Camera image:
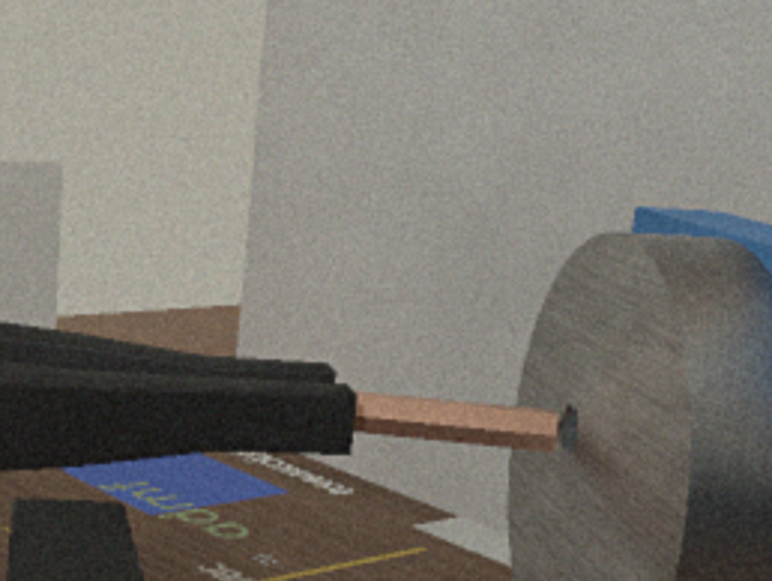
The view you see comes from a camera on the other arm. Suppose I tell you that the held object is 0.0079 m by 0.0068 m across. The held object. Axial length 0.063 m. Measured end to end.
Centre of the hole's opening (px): (568, 430)
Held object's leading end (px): (556, 431)
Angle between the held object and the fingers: 12 degrees
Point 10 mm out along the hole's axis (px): (513, 427)
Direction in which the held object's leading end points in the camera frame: [0.98, 0.11, -0.15]
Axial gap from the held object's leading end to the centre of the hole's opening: 2.0 mm
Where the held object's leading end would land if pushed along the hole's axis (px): (567, 432)
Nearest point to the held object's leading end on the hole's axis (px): (557, 429)
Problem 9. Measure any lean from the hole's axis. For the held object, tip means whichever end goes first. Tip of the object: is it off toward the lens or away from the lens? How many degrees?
Toward the lens, 11°
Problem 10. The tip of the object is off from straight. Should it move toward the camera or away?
away
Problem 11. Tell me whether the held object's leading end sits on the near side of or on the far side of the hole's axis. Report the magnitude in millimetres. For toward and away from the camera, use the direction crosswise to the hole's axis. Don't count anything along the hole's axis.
0.6 mm to the far side
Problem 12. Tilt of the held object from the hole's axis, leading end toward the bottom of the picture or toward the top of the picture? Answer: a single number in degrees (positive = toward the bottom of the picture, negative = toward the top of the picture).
3
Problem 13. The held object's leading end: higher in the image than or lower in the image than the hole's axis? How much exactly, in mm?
0.4 mm lower
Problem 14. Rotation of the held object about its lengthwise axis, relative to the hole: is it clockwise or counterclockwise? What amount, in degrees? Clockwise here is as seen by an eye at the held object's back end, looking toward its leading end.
Can't tell exactly from this view: probably between 16 degrees clockwise and 16 degrees counterclockwise. I'd look again from closer, or from another side.
